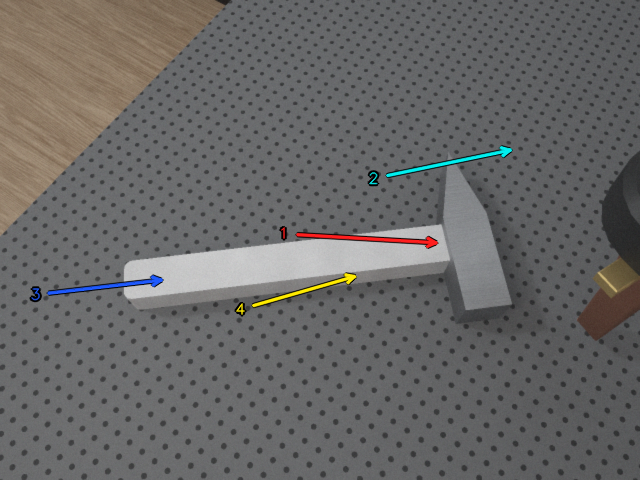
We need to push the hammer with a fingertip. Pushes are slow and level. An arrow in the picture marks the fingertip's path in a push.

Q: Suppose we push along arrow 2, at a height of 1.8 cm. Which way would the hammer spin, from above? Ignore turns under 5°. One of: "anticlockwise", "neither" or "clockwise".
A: clockwise
